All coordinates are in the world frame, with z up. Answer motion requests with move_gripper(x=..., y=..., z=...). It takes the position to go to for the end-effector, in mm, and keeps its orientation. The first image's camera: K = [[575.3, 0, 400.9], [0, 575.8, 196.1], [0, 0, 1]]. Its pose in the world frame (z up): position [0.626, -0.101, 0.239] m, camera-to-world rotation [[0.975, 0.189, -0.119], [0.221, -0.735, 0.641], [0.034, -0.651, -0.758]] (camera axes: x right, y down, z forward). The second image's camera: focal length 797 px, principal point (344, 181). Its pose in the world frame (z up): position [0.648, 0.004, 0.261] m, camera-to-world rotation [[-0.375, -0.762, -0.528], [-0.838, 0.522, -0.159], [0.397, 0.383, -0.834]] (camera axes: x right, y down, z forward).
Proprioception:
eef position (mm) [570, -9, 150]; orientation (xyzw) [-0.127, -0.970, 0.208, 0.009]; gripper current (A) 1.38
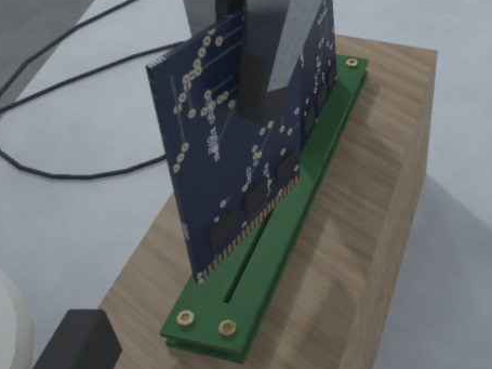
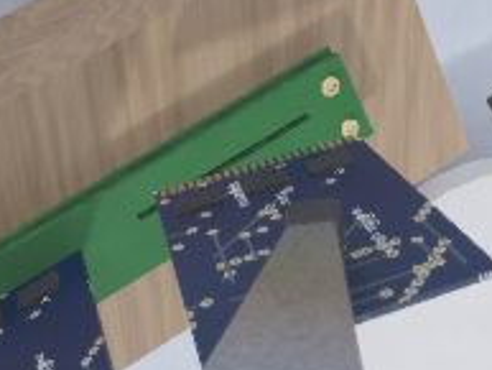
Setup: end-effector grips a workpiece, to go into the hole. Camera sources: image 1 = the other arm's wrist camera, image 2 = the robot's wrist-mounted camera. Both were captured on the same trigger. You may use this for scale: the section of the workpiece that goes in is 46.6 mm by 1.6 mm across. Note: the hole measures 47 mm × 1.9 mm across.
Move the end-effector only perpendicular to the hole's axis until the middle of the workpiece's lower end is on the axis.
move_gripper(x=567, y=-3, z=150)
